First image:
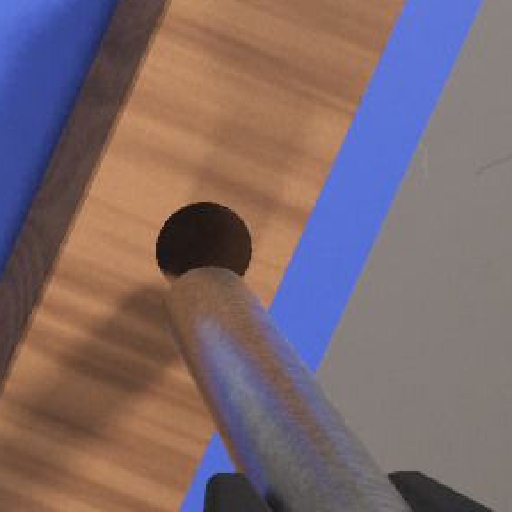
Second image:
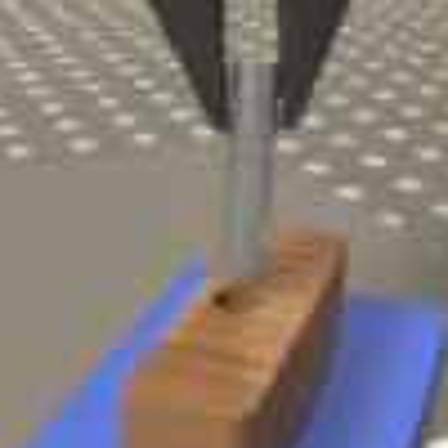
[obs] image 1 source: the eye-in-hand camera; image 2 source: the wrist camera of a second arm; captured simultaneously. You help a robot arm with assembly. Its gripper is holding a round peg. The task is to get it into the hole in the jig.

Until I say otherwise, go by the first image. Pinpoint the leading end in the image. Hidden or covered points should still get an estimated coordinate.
(207, 307)
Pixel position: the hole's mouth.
(204, 249)
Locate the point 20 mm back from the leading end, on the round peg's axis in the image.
(251, 380)
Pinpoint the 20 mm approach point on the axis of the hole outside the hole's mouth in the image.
(251, 282)
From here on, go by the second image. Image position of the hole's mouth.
(237, 299)
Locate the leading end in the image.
(242, 266)
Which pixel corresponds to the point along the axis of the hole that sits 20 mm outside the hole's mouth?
(241, 238)
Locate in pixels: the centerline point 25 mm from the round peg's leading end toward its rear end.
(248, 184)
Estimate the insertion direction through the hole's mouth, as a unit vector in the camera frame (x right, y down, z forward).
[0.00, 0.95, 0.33]
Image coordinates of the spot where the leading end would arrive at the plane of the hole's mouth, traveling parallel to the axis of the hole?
(241, 287)
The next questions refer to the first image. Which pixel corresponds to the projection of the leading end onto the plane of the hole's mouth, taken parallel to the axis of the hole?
(193, 294)
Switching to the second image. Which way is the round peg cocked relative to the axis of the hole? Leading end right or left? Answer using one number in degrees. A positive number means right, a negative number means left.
-1.2
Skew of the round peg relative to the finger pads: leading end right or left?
left
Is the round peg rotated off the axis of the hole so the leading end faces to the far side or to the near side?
near side
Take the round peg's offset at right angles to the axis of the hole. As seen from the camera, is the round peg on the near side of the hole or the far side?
far
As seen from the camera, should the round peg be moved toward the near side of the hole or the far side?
near
